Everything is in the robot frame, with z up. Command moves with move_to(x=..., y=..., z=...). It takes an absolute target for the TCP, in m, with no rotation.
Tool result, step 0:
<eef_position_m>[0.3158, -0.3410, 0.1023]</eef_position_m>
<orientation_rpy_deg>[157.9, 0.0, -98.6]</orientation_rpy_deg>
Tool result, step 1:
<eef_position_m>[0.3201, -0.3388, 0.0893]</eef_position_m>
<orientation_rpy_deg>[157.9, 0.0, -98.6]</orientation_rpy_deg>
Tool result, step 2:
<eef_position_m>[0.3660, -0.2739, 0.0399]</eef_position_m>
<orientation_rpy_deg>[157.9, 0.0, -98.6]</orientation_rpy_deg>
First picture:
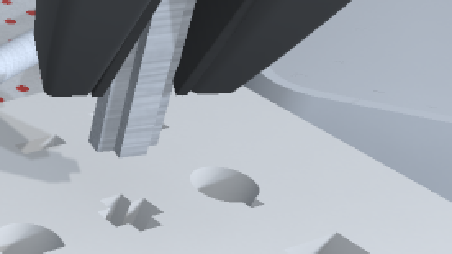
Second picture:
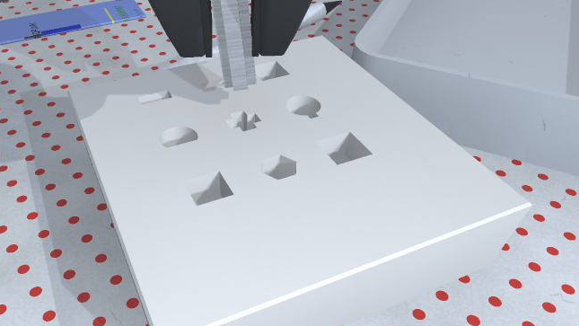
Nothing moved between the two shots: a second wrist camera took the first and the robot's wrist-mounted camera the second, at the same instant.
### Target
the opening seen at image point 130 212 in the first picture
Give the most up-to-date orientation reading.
[157.9, 0.0, -98.6]
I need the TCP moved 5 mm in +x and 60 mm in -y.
move_to(x=0.3710, y=-0.3339, z=0.0399)
